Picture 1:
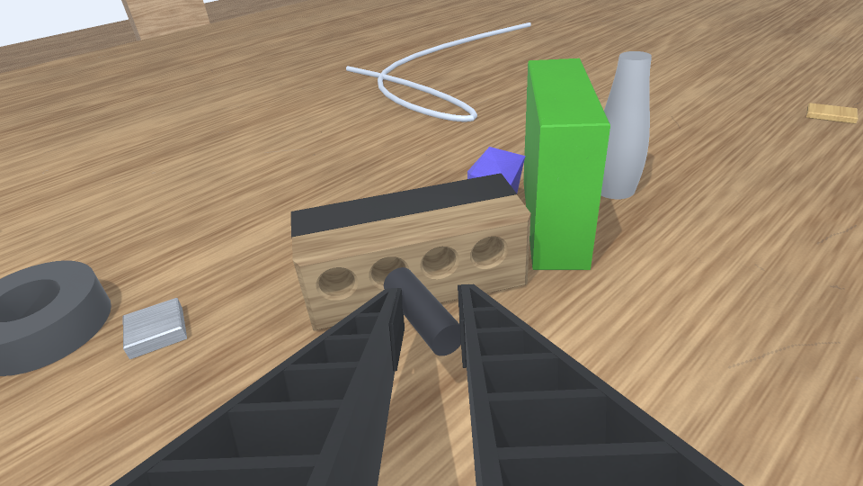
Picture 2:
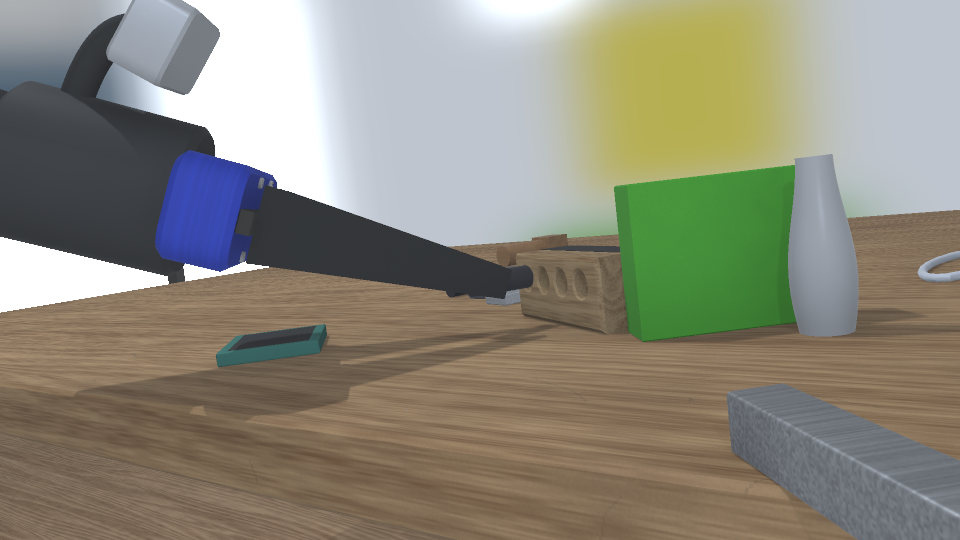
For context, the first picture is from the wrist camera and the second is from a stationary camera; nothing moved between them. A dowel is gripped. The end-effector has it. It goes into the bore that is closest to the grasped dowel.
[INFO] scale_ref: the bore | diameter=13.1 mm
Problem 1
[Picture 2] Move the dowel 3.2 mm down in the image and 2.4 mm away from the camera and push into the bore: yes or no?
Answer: No. Tilt the dowel's tail end 16 degrees away from the camera, pivoting on its tip. Then make that move, and slide it straight in.
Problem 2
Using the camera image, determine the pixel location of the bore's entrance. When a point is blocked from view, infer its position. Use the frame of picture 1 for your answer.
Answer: (389, 273)
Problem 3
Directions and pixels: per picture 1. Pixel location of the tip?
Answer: (398, 281)
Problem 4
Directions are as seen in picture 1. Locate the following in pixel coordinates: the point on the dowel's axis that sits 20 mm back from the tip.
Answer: (425, 313)
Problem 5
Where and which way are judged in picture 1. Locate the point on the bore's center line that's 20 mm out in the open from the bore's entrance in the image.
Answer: (399, 309)
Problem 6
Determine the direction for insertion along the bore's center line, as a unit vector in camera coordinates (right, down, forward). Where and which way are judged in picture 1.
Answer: [-0.23, -0.56, 0.80]
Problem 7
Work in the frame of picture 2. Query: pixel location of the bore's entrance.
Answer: (542, 280)
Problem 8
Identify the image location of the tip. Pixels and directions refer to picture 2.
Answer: (526, 276)
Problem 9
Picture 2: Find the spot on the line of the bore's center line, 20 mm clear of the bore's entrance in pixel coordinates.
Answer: (507, 286)
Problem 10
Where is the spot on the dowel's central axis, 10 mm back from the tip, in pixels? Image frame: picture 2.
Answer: (510, 278)
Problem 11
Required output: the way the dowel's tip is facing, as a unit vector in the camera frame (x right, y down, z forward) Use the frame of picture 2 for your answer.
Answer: [0.79, -0.11, 0.60]
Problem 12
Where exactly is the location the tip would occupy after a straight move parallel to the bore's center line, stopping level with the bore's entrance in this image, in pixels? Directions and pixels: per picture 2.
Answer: (543, 273)
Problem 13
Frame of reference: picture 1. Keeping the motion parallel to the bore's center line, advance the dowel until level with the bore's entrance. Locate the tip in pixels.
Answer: (393, 265)
